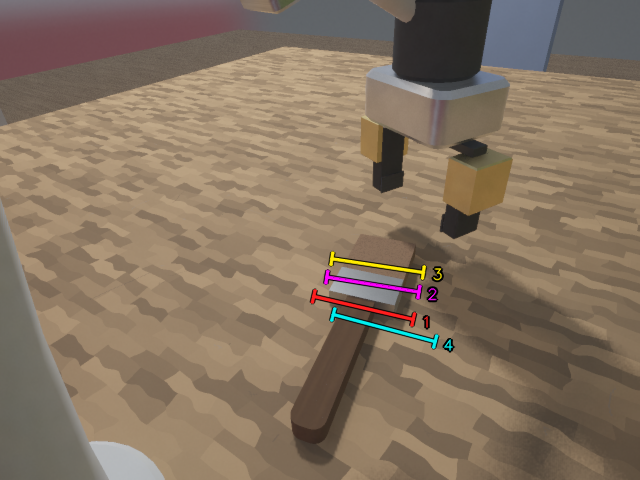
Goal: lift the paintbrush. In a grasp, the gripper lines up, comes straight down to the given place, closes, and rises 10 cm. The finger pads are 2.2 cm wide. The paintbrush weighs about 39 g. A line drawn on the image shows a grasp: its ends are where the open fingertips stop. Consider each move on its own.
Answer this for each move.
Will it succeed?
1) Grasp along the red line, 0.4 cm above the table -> Yes
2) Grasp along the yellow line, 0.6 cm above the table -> Yes
